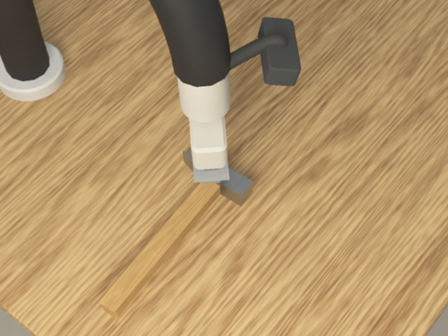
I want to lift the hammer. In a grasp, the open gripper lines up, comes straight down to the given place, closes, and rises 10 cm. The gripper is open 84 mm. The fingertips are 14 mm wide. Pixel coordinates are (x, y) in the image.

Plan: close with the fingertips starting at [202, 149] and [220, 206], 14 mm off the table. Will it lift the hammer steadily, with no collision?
No.
